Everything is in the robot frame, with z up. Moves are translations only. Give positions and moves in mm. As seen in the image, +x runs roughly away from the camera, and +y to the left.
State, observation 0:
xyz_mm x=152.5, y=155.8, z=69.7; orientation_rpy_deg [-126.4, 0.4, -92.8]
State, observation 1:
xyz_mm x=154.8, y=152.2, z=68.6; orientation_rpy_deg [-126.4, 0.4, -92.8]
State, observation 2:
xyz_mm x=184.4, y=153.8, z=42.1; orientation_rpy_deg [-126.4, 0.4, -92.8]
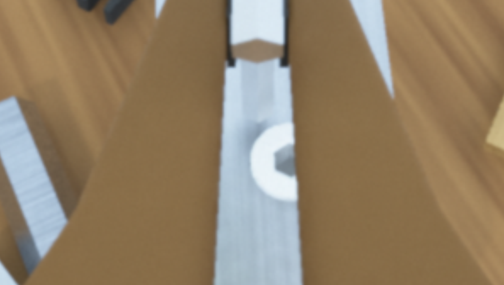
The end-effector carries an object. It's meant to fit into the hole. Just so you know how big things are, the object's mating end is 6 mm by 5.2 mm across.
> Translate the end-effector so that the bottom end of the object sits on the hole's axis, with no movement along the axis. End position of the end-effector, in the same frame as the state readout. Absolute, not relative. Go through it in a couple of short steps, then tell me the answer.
Now at x=184.4, y=153.8, z=42.1
Move by x=-7.7, y=-5.0, z=0.0
x: 184.4 - 7.7 = 176.7
y: 153.8 - 5.0 = 148.8
z: 42.1 + 0.0 = 42.1
So: x=176.7, y=148.8, z=42.1
